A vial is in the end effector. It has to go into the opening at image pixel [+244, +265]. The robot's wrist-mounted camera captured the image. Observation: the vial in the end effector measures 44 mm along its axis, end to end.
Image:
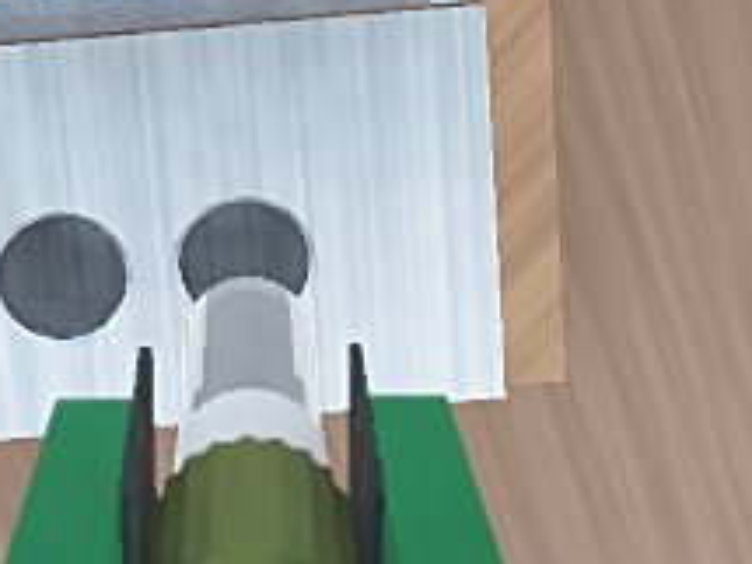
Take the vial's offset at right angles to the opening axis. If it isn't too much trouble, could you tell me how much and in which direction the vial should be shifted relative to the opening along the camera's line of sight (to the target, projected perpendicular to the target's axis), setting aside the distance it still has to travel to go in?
6.5 mm away from the camera
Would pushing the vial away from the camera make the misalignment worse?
No
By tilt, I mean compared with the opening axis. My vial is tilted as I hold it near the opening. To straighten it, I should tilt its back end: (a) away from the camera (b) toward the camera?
a
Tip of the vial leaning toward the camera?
No
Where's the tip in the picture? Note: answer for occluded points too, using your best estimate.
[248, 332]
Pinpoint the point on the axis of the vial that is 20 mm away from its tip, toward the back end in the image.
[250, 450]
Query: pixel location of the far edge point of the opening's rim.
[247, 326]
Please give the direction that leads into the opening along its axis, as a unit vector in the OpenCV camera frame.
[-0.01, -0.26, 0.96]
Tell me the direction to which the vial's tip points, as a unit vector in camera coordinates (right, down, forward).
[0.00, -0.22, 0.97]
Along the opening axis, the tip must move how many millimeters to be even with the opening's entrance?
29.8 mm
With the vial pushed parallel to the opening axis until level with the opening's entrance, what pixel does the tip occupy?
[241, 194]
